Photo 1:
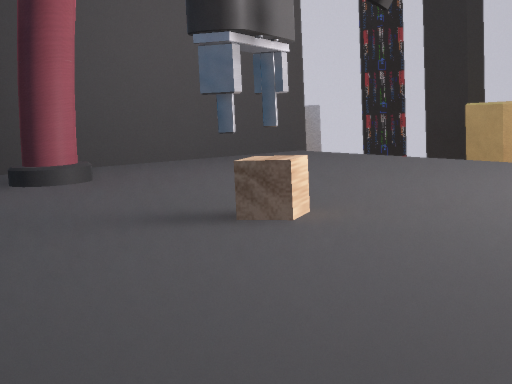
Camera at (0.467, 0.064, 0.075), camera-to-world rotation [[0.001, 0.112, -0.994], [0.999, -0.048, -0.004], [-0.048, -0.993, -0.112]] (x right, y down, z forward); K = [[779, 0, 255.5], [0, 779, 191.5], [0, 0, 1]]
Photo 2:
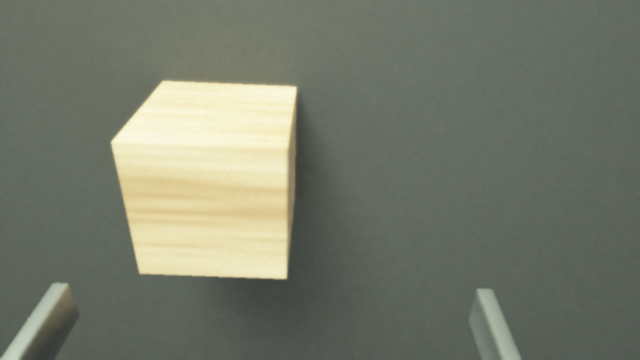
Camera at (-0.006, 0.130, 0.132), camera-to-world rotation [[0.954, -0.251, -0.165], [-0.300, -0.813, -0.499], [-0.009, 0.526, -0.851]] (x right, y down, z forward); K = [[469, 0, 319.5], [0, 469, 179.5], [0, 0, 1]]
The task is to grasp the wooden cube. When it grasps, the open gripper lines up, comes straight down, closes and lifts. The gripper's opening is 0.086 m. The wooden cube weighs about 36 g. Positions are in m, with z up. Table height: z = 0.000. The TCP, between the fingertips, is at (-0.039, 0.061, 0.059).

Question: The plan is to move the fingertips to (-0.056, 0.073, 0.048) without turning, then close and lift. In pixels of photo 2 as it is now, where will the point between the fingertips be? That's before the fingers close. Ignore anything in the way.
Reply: (188, 242)

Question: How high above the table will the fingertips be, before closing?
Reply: 0.048 m

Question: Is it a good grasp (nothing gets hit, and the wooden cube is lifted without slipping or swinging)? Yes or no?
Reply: No
